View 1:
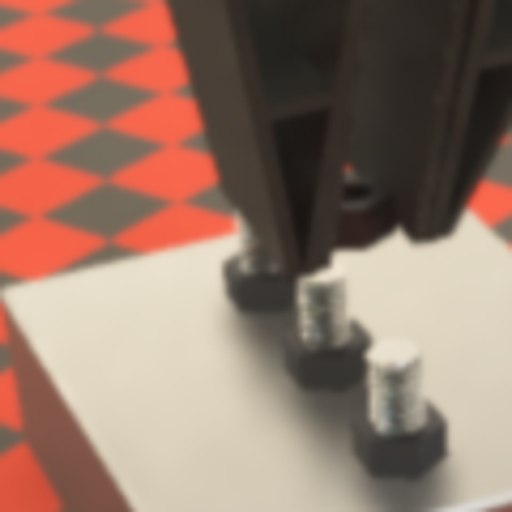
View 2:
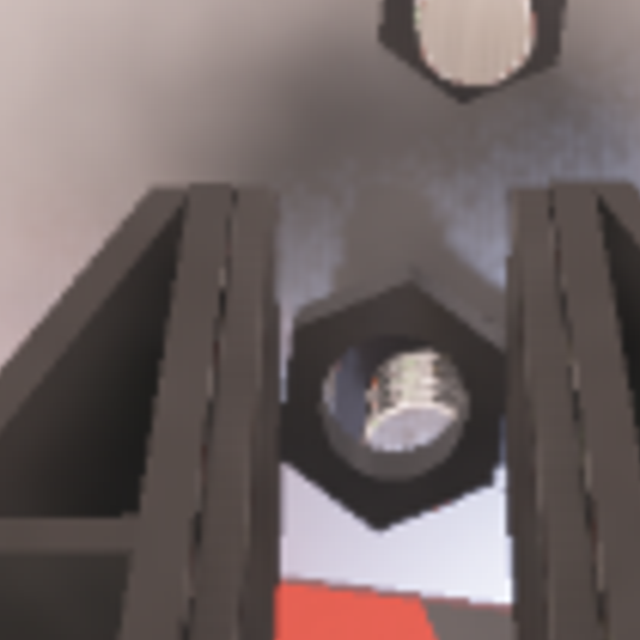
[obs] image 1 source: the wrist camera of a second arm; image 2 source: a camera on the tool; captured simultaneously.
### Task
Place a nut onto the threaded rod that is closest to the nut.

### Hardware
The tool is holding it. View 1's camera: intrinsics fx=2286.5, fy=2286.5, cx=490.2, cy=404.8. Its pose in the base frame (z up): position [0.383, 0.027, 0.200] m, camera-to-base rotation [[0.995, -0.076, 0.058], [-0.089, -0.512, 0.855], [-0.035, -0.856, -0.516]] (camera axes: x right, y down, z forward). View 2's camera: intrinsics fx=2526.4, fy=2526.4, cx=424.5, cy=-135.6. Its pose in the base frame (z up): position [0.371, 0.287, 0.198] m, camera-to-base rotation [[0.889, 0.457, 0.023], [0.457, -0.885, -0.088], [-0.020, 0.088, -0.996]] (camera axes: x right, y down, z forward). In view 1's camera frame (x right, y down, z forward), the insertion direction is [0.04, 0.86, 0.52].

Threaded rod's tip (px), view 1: [394, 351]
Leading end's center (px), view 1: [347, 236]
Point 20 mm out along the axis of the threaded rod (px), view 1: [383, 188]
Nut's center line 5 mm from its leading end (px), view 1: [344, 194]
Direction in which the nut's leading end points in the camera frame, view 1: [0.05, 0.89, 0.44]
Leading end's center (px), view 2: [393, 381]
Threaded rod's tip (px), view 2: [419, 459]
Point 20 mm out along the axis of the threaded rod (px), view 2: [409, 612]
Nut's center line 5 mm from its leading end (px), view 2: [393, 406]
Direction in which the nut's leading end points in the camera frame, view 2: [-0.01, -0.01, 1.00]
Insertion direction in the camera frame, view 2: [0.02, -0.09, 1.00]
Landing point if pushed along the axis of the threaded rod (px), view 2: [400, 313]
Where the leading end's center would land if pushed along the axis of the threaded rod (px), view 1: [354, 327]
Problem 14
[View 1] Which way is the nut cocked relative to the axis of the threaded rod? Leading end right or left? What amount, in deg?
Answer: 0 deg
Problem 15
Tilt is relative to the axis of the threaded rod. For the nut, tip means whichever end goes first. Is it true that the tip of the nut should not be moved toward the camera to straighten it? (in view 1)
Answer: Yes
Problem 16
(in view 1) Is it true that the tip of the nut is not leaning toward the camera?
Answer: No
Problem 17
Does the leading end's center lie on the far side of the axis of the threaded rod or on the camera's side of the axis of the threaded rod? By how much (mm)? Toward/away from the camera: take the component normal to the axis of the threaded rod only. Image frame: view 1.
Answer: Far side, 6.1 mm
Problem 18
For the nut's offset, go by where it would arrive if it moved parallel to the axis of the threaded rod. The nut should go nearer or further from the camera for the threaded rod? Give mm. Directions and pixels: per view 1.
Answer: Nearer, 6.1 mm.
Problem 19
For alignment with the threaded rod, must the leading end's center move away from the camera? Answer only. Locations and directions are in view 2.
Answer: Yes
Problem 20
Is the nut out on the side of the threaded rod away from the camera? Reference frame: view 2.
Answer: No
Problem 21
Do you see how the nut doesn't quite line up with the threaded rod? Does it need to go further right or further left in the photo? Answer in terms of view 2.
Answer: It needs to go further right.
